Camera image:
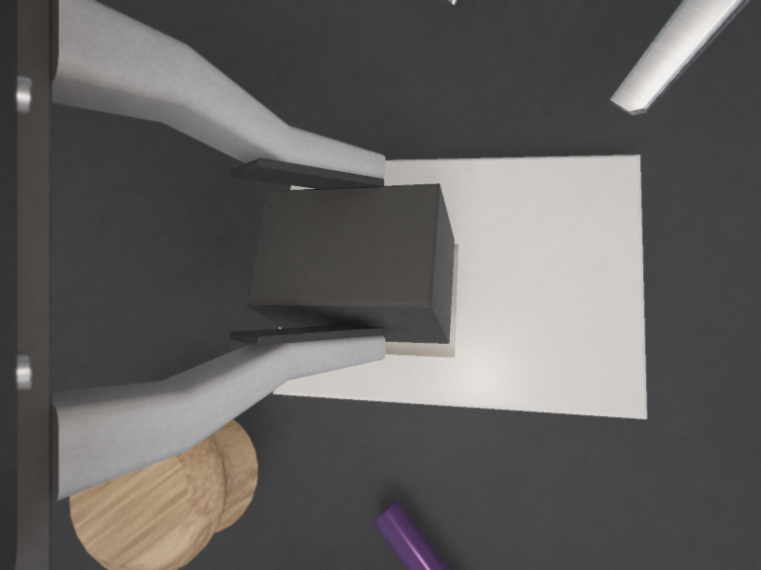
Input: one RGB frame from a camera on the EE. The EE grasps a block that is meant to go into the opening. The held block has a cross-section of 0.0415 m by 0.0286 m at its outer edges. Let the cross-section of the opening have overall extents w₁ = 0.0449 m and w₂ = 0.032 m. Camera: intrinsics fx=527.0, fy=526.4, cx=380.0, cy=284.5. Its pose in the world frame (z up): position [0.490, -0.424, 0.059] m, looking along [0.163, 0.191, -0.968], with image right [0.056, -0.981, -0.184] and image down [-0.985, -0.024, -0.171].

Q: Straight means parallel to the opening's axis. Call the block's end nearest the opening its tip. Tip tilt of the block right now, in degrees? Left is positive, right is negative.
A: -3°

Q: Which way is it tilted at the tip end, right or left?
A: right

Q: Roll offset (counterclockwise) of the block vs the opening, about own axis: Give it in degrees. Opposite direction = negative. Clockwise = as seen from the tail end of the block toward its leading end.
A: 0

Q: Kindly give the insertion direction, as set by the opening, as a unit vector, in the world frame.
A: [0.00, 0.00, -1.00]

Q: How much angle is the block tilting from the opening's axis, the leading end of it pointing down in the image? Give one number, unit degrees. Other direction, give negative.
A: +11

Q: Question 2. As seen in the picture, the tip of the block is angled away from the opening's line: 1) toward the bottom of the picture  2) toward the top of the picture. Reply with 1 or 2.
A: 1

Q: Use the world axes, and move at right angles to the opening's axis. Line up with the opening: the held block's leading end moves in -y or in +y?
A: +y

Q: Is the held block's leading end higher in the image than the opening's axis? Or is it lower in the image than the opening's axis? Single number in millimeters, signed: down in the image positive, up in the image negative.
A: -0.8

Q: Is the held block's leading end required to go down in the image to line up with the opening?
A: Yes

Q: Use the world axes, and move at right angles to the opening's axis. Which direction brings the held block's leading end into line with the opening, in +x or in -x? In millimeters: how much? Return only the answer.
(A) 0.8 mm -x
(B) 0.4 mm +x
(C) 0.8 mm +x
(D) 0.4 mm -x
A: A

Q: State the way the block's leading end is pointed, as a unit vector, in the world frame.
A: [-0.18, -0.07, -0.98]

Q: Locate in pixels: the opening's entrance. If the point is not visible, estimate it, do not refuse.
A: (377, 297)

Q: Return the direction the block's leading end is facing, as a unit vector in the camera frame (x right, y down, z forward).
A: [0.24, 0.35, 0.91]

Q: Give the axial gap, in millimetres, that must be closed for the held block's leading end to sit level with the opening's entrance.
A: Can't tell exactly from nearly end-on: about 0 to 13 mm. A look from the side would help.

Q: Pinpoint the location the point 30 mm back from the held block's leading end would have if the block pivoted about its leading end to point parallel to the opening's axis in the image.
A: (350, 269)

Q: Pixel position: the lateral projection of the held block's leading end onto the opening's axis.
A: (372, 294)

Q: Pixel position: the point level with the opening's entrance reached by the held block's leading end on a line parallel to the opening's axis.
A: (380, 294)
